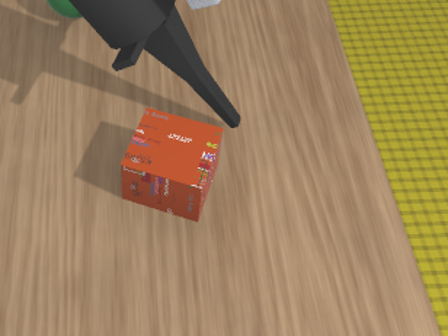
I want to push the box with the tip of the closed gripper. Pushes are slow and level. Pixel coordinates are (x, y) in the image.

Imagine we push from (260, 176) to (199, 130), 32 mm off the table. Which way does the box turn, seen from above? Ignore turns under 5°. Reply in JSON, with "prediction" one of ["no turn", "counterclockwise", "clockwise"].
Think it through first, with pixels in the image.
In the image, it goes mostly left.
The center of mass is at (171, 164). Projected to the push's height, it's at (172, 157).
The push's line passes above the center of mass.
Pushing left, above the center of mass, turns it counterclockwise.
Answer: {"prediction": "counterclockwise"}
